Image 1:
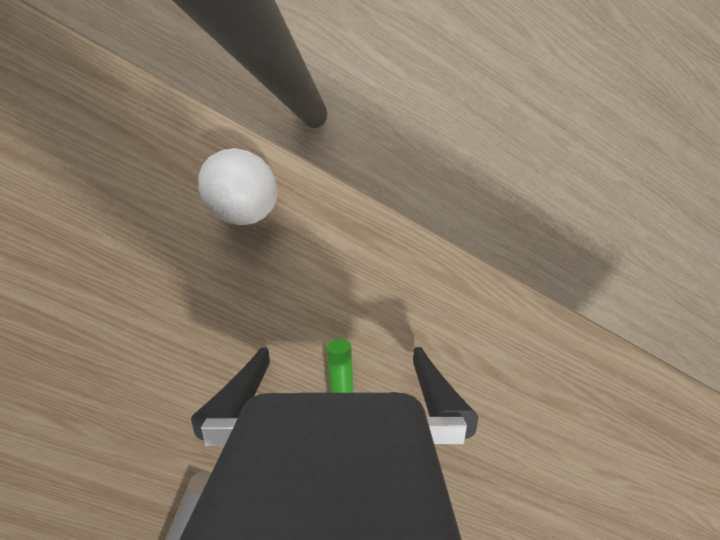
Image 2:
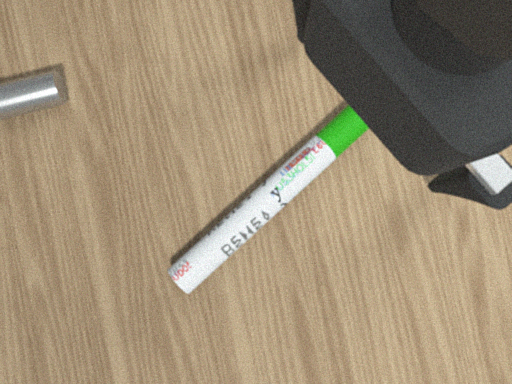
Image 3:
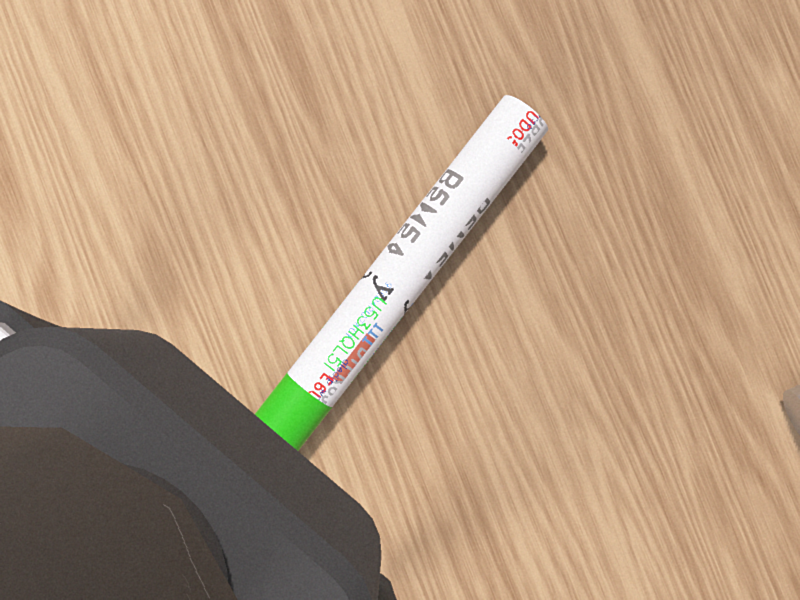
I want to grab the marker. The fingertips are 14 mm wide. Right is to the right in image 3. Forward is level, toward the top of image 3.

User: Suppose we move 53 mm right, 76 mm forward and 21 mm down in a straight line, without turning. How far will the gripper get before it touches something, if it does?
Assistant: About 37 mm
